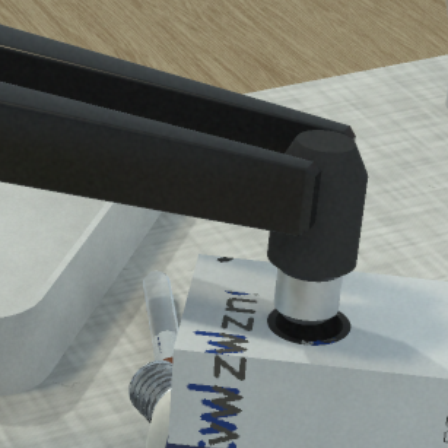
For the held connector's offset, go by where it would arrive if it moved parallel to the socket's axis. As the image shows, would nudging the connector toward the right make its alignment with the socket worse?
No

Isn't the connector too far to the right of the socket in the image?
No

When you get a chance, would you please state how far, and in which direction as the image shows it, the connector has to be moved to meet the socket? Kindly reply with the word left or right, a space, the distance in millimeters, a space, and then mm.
right 1 mm

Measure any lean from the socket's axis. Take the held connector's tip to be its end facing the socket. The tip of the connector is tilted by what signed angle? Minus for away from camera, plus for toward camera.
+4°

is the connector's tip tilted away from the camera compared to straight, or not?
no
